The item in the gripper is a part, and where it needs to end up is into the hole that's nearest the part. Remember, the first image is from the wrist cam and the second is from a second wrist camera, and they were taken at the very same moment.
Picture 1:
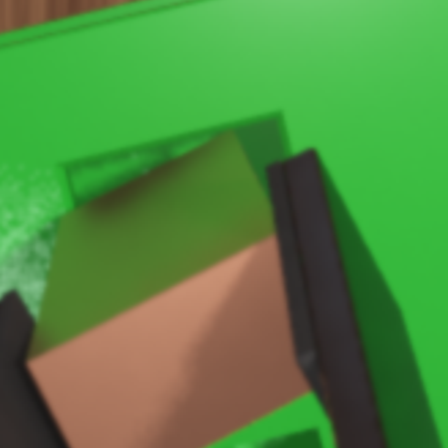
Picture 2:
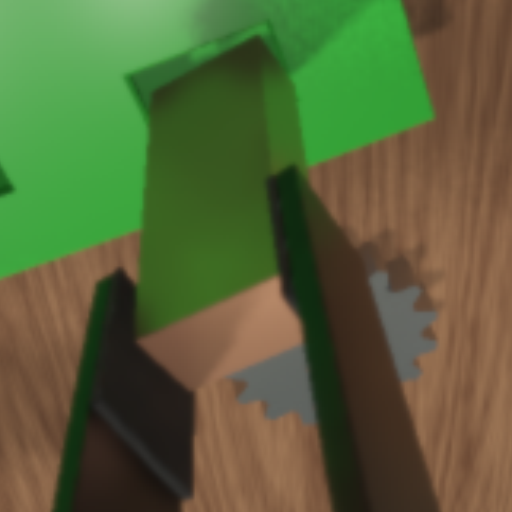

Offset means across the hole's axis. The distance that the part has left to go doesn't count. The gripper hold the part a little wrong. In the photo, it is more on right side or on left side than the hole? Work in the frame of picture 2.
Right side
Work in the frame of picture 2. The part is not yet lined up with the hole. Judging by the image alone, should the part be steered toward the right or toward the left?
Toward the left
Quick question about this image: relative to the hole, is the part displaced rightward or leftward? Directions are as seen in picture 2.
It's displaced rightward.
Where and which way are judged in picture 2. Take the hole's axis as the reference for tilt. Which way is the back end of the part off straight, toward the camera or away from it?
Away from the camera, by 2.0°.
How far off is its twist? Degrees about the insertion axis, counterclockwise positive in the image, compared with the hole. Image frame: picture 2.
+12.7
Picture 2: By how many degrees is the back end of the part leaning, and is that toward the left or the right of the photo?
6.4°, toward the left.
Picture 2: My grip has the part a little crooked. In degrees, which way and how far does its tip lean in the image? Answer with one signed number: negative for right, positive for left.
-6.4°
